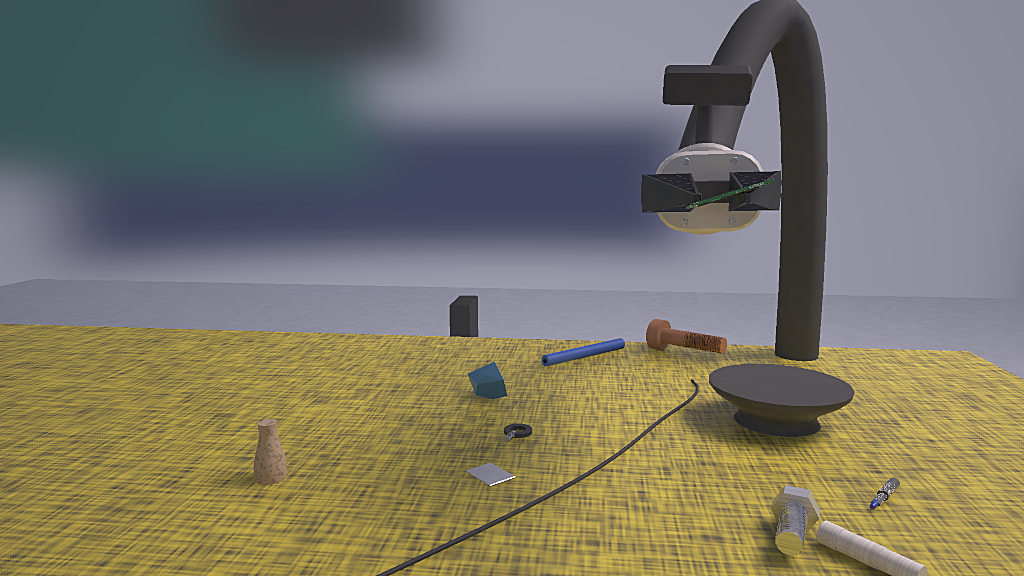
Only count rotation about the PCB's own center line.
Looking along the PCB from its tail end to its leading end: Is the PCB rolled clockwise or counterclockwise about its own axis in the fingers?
clockwise
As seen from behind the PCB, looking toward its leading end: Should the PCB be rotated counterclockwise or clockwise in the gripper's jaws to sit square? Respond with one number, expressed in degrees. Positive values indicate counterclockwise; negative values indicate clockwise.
+17
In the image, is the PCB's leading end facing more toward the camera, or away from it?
toward
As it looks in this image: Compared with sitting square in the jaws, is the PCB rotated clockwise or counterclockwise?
counterclockwise
